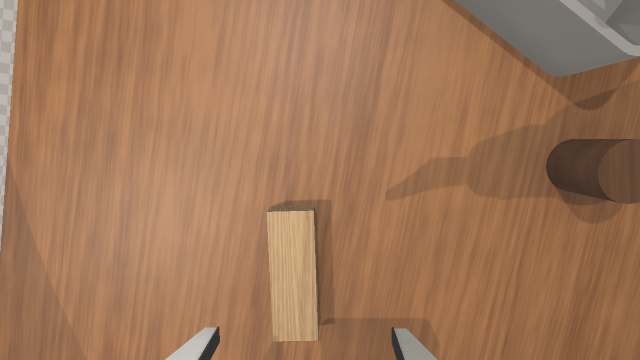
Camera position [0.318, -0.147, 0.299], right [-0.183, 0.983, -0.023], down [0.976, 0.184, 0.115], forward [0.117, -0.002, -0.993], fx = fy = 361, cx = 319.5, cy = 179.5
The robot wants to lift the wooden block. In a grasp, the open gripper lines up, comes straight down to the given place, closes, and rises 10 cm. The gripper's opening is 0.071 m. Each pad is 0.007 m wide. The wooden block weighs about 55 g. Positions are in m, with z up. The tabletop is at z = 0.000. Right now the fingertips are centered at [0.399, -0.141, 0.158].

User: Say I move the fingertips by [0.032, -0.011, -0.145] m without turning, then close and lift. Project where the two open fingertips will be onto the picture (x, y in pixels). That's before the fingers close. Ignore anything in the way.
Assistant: [253, 273] and [340, 273]

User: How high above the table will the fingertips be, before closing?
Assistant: 0.013 m

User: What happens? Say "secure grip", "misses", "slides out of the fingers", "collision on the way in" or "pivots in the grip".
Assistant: secure grip
